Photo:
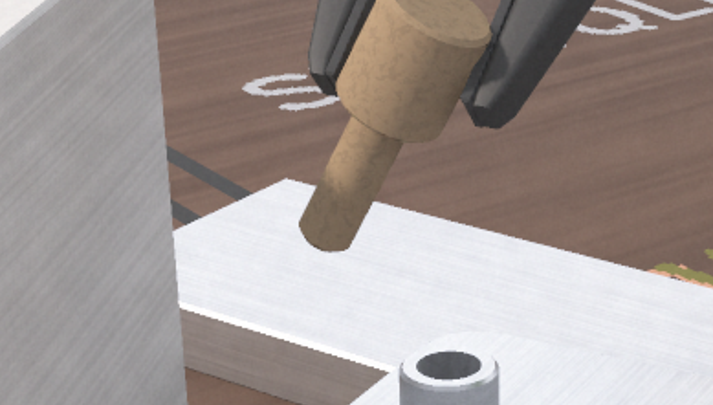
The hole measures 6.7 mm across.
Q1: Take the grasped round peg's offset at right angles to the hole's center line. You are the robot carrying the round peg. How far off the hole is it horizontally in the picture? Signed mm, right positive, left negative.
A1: -12 mm
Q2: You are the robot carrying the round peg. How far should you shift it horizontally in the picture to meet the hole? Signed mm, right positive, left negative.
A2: +12 mm
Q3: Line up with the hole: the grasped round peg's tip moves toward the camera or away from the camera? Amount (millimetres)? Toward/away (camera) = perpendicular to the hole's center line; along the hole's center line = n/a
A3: toward, 4 mm
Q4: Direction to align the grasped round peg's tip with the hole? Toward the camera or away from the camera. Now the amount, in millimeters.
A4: toward, 4 mm
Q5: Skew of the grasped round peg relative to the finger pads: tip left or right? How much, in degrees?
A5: left, 25°
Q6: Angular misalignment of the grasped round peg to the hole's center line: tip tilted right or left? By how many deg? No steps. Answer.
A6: left, 25°
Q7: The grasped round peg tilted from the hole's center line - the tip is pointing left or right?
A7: left
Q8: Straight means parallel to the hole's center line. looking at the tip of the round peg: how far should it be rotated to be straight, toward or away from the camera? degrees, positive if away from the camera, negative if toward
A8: -12°
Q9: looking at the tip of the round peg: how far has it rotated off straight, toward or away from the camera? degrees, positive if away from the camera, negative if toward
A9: +12°
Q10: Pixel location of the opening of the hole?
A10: (448, 365)
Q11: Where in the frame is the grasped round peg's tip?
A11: (321, 239)
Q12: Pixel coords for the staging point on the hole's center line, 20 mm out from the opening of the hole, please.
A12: (444, 183)
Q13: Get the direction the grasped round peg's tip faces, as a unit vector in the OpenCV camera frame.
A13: [-0.45, 0.74, 0.50]
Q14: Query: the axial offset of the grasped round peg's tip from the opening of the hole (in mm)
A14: 13 mm
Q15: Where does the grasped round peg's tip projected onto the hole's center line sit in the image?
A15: (445, 250)
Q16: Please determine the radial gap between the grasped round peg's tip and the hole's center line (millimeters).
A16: 13 mm
